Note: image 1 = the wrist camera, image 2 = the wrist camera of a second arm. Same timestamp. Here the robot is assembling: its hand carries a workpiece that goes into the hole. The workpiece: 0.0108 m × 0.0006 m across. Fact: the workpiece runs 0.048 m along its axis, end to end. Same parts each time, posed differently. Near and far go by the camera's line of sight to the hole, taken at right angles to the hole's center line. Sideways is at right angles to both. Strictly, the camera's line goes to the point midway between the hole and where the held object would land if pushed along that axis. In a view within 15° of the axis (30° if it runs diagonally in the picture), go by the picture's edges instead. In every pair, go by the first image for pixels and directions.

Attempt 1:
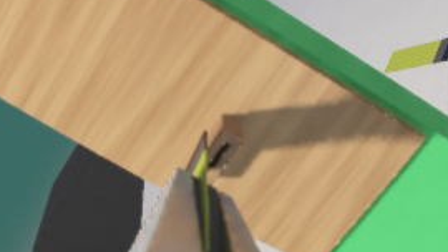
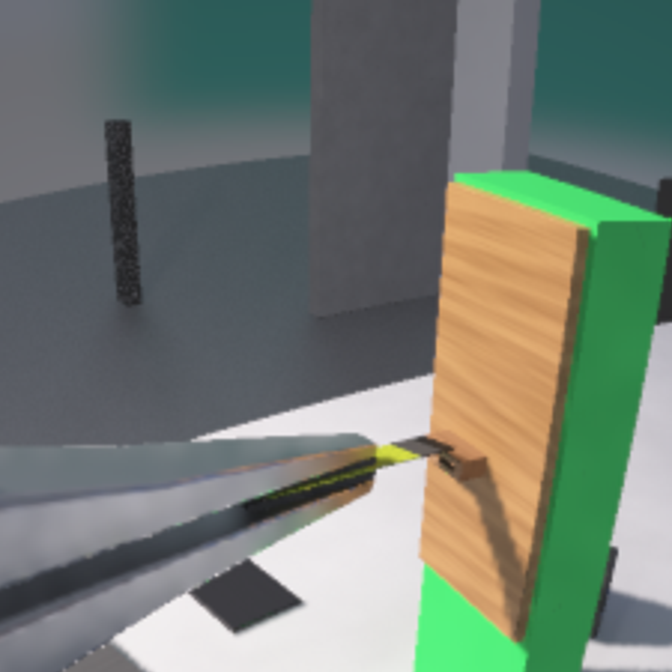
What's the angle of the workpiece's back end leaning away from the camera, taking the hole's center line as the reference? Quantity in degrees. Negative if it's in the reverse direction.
-7
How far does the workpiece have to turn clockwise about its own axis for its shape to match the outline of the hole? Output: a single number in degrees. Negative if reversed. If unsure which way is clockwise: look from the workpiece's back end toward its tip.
9
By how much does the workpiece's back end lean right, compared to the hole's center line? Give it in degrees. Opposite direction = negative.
1
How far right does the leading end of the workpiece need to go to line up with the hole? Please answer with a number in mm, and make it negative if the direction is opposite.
3.7
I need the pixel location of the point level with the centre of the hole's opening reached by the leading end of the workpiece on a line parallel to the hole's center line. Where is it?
(194, 150)

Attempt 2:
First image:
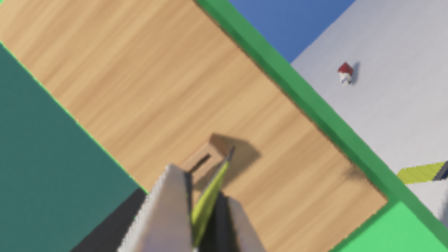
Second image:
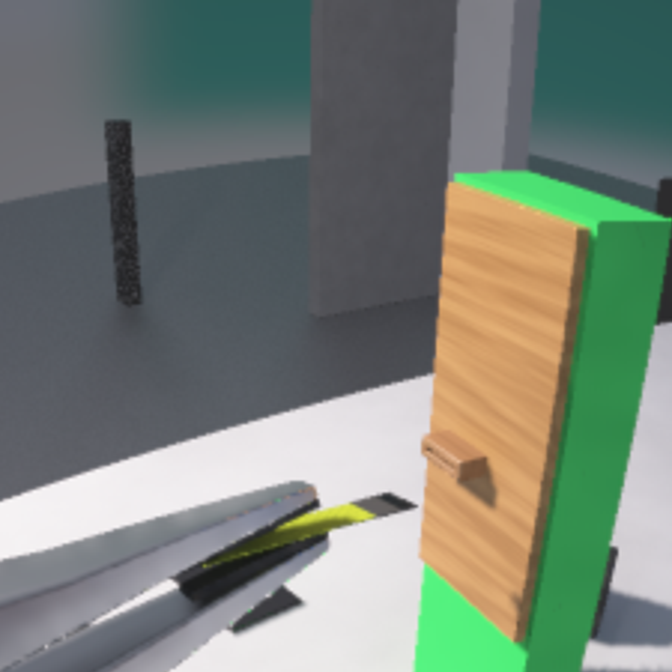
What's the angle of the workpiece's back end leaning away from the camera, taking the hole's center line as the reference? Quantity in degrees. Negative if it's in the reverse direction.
-1
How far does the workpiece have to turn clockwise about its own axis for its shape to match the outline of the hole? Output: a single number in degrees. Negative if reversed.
12
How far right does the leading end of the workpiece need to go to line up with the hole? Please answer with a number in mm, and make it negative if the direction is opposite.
-4.8
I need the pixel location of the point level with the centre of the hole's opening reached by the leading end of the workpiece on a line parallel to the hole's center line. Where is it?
(229, 141)
